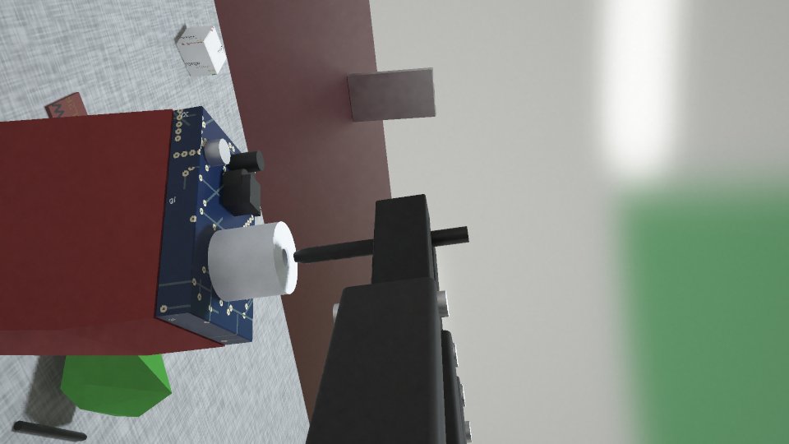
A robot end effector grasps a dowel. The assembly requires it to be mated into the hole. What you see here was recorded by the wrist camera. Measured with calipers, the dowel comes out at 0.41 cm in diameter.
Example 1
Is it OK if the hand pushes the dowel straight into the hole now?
Yes. It's lined up and straight, so slide it straight in.
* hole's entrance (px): (285, 257)
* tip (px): (295, 257)
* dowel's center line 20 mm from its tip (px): (370, 247)
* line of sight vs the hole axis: 72.0°
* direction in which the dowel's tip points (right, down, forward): [-0.98, 0.14, 0.12]
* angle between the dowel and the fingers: 90.0°
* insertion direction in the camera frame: [-0.98, 0.14, 0.12]
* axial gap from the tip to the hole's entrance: 2.4 mm
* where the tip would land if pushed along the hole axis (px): (286, 258)
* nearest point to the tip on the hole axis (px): (294, 256)
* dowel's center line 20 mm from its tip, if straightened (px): (370, 247)
